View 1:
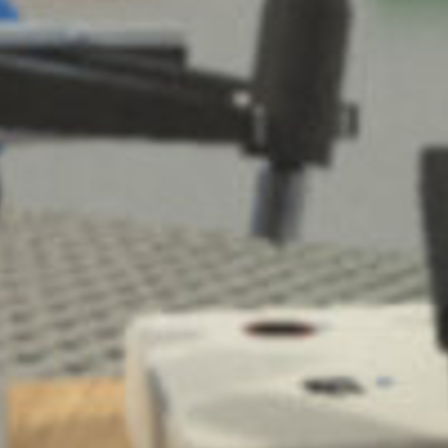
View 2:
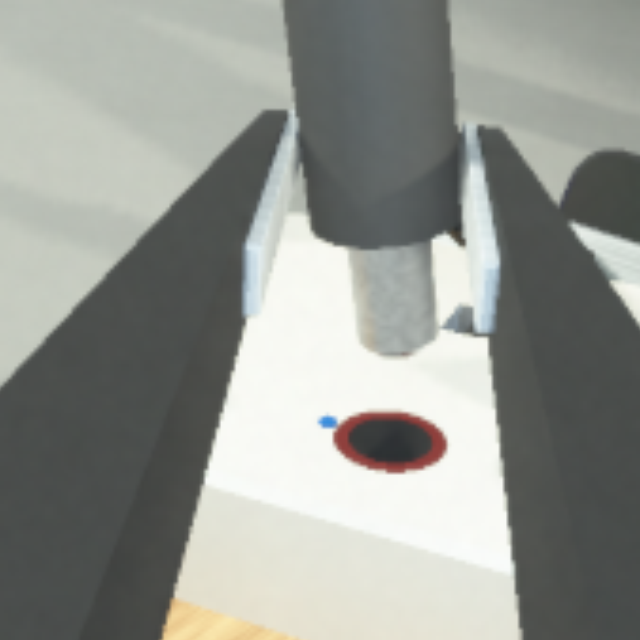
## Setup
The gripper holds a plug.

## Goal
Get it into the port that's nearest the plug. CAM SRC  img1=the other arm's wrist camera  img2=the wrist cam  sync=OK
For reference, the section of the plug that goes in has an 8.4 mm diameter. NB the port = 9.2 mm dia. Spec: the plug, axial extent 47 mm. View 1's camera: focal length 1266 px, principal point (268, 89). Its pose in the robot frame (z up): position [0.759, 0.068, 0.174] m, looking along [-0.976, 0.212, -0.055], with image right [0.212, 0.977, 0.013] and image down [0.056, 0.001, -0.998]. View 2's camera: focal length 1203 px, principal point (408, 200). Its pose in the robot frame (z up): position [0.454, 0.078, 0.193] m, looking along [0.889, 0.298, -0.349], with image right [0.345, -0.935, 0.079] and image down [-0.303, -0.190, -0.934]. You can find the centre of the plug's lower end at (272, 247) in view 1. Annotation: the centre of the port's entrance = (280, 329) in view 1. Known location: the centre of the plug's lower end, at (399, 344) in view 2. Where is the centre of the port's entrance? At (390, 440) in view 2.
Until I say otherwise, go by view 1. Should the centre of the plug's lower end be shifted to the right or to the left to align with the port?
Right
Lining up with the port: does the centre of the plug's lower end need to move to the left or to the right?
Right
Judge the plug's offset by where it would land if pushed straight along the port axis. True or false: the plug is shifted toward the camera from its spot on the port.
False
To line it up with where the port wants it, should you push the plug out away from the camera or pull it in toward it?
Pull in
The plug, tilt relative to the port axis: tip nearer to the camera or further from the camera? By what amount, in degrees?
Nearer, 5.5 degrees
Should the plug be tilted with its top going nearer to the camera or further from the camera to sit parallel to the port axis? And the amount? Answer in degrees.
Nearer, 5.5 degrees
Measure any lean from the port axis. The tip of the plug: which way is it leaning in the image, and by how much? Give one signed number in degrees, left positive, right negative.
7.6°
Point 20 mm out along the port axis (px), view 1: (281, 206)
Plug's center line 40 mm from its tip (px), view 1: (308, 6)
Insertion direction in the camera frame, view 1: [-0.01, 1.00, 0.05]
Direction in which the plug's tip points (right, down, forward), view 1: [-0.15, 0.99, -0.04]
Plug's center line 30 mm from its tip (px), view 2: (371, 59)
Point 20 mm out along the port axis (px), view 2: (404, 271)
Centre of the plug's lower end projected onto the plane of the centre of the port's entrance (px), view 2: (389, 453)
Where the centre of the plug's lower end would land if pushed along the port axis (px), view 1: (271, 325)
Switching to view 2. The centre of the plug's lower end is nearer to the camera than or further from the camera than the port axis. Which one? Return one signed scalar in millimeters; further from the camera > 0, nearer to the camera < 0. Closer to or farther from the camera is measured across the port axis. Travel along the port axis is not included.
-2.6
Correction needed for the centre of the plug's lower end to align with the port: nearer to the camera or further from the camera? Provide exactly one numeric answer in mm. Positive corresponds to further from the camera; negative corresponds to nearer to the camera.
+2.6
